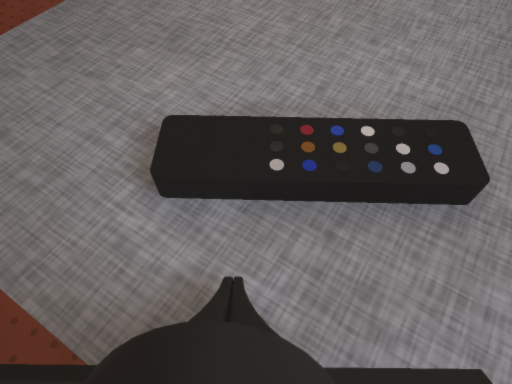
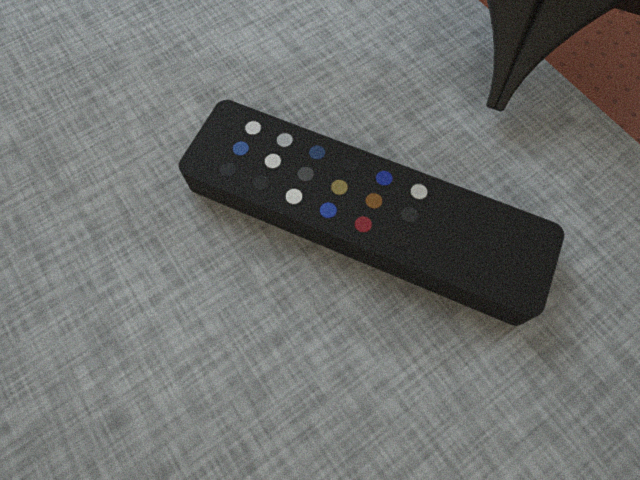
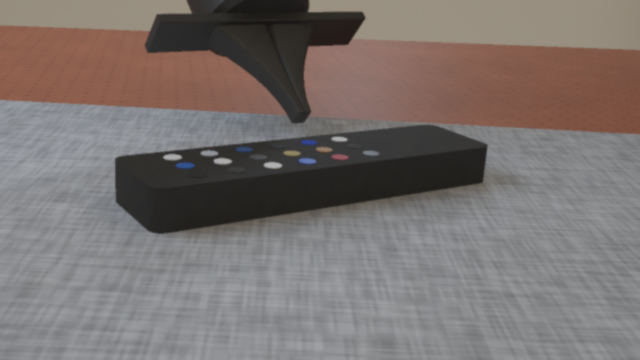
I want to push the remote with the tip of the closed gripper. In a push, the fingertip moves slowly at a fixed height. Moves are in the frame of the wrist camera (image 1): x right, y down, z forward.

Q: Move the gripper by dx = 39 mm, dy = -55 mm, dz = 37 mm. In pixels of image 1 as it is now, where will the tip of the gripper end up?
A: (313, 160)

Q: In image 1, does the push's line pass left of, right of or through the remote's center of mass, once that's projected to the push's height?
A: Through it

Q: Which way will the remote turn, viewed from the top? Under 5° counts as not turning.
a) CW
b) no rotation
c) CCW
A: b

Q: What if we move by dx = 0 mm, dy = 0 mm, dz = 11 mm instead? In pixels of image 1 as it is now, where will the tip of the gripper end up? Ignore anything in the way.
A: (235, 279)

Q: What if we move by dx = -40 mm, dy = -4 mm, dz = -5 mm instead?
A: (132, 279)
